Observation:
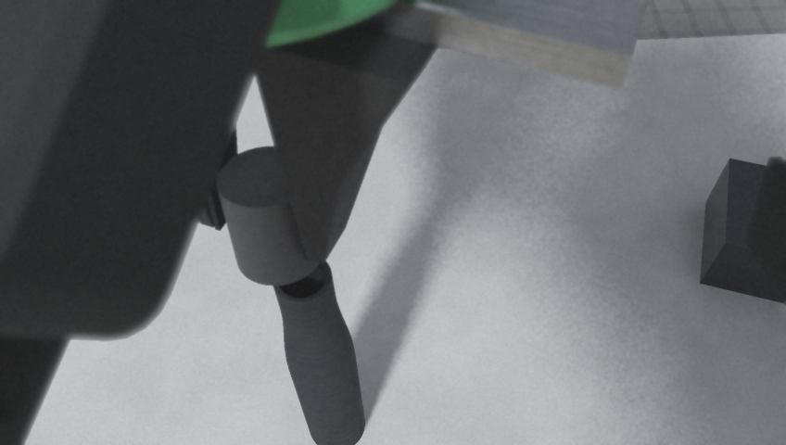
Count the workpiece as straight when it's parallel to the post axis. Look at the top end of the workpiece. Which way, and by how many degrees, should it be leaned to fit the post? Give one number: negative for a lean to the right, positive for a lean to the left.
+2.6°

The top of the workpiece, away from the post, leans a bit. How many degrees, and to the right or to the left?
2.6° to the right

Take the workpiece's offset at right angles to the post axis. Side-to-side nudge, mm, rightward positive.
3.6 mm

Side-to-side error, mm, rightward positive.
-3.6 mm

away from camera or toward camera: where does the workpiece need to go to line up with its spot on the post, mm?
toward camera, 2.1 mm

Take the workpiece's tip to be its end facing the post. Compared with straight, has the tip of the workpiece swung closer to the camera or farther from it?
closer
